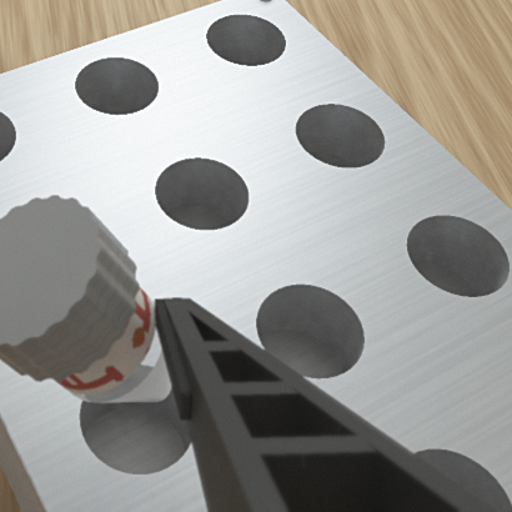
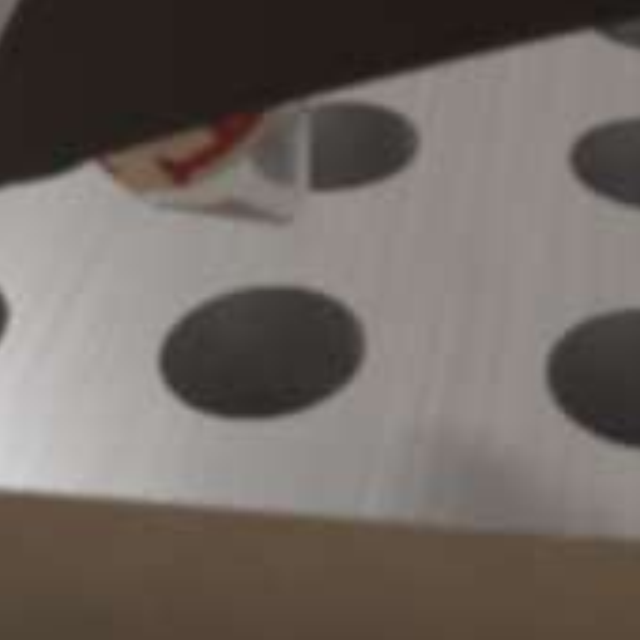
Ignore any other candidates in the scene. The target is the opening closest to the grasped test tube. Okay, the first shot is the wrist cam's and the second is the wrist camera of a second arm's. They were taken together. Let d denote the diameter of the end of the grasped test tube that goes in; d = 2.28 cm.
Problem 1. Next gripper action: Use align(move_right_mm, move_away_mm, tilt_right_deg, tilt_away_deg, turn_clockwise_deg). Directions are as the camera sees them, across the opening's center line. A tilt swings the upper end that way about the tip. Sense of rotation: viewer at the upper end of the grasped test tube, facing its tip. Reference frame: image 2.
align(-5.0, 0.9, 21, 23, 0)

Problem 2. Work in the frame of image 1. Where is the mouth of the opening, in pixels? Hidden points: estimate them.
(137, 416)

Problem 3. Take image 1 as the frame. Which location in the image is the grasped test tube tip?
(158, 388)

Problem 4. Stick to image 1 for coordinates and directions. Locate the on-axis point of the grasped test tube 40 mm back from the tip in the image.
(54, 293)

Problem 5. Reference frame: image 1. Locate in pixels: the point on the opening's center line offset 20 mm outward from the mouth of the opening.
(142, 373)

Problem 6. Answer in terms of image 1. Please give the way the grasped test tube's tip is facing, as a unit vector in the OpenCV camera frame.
[0.49, 0.59, 0.64]

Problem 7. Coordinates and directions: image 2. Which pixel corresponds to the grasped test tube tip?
(285, 204)

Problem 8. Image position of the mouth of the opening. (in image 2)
(261, 348)

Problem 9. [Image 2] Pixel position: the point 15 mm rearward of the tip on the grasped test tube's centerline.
(227, 137)

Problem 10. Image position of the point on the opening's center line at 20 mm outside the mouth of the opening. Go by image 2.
(242, 215)

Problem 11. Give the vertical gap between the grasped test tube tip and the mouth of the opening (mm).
21.5 mm

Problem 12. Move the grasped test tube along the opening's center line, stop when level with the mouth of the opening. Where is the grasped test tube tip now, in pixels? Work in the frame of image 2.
(302, 348)

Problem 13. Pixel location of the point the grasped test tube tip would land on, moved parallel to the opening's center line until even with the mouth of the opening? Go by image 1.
(151, 435)
